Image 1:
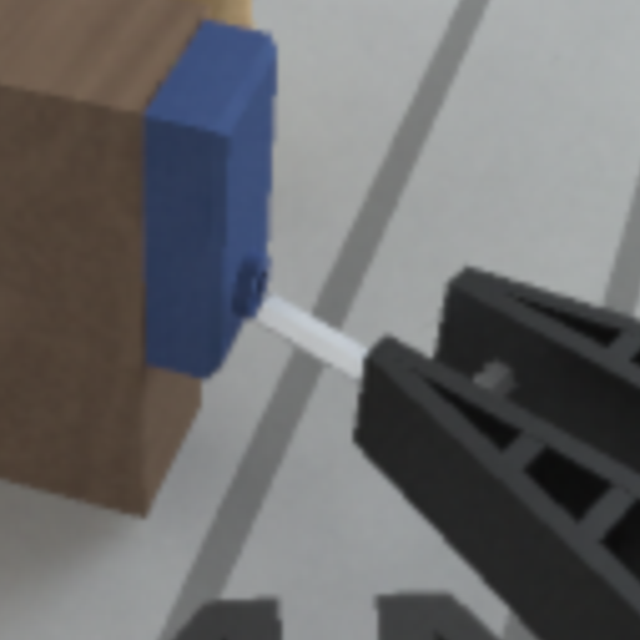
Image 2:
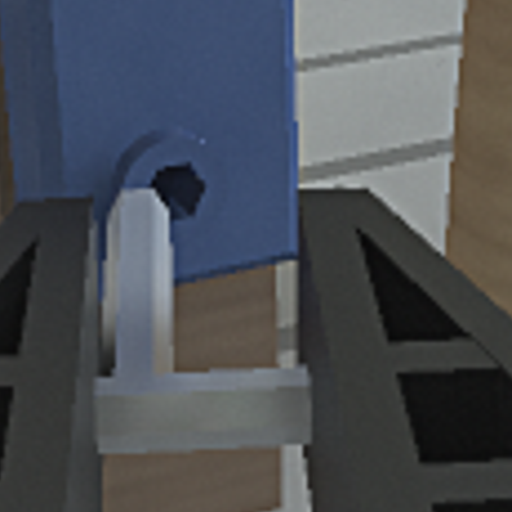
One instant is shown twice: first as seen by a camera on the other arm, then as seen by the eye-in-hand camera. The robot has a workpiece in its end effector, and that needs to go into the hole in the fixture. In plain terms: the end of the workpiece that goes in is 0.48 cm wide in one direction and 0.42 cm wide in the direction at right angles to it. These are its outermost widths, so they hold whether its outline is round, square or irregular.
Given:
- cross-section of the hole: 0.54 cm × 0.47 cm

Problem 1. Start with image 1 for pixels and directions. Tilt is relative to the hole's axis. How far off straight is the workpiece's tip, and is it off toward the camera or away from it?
15°, away from the camera
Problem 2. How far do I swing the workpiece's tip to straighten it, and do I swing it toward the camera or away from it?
15°, toward the camera
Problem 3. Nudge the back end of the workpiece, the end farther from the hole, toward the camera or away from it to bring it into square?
Away from it
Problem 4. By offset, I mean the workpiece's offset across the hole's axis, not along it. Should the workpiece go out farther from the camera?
Yes
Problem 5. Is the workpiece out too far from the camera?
No
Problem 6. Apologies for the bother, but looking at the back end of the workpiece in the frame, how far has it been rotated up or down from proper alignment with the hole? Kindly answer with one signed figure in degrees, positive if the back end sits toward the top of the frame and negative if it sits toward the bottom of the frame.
-15°
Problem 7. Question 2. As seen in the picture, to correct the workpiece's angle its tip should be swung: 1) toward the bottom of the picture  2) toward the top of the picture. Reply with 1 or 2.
1
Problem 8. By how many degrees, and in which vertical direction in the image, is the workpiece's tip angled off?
15° up
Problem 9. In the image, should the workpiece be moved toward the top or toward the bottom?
Top
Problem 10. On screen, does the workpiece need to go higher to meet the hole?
Yes
